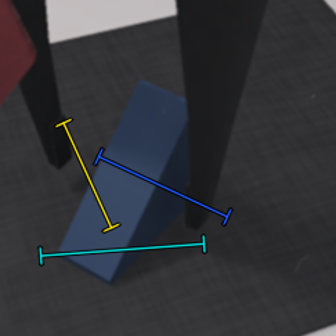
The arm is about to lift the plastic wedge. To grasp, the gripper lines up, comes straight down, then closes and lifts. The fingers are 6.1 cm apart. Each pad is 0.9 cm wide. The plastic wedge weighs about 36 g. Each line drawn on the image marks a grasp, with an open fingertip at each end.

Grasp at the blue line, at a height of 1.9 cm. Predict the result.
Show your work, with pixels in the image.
Open fingertips: (98, 156) and (227, 216)
Way in: clear.
The fingers overlap it by 2.0 cm from their tips.
Width at the pads: 2.5 cm
Once gripped, the pads press on it head-on.
Weight: about 36 g
Center of mass: (140, 183), 0.2 cm horizontally from the middle of where it's gripped
The pads can hold that.
Answer: It's held firmly, and lifts cleanly.
